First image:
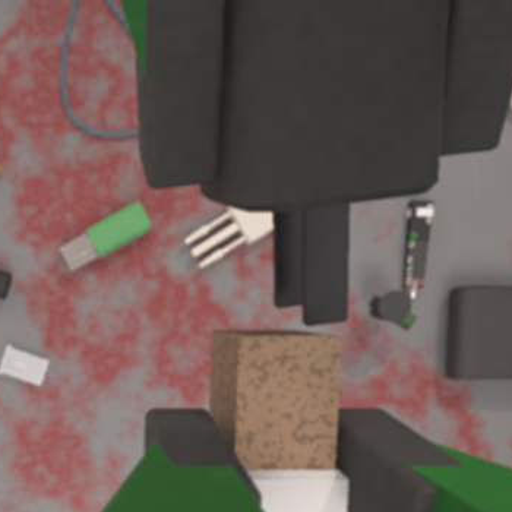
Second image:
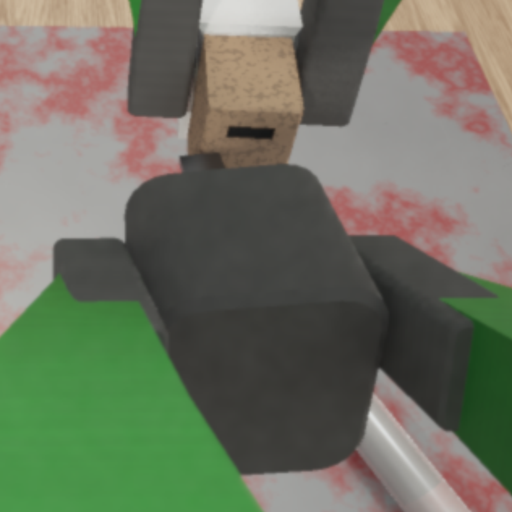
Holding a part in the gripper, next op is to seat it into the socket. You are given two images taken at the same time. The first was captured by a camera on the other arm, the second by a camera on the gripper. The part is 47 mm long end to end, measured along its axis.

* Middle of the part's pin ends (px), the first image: (308, 314)
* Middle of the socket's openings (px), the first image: (271, 332)
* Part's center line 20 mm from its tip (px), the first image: (308, 179)
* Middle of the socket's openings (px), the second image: (243, 163)
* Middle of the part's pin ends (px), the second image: (197, 190)
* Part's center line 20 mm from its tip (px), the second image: (221, 264)
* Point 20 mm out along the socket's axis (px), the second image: (252, 256)
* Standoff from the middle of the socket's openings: 2.6 mm
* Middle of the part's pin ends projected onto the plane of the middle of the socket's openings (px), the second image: (196, 179)
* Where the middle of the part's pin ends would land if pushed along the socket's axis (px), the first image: (308, 331)
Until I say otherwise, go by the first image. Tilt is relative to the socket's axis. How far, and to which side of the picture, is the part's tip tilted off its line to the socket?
3° to the right
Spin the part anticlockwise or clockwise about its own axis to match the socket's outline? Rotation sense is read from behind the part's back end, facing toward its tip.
Clockwise
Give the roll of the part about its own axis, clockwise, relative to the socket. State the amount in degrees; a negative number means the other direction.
-5
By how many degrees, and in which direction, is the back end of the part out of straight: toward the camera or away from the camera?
13°, toward the camera
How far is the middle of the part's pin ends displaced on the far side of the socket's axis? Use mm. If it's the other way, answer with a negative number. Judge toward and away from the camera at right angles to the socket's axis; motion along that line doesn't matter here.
5.7
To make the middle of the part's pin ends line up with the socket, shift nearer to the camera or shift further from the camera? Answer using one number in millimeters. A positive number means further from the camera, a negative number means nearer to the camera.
-5.7
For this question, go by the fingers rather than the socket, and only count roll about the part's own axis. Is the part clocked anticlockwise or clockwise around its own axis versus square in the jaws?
Anticlockwise
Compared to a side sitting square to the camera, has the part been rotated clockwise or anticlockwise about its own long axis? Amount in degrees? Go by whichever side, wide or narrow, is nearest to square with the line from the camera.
21 degrees anticlockwise
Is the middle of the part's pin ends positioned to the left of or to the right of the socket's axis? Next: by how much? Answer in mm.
5.5 mm right
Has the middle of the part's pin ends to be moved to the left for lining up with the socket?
Yes
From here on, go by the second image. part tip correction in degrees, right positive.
9
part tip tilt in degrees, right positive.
-9
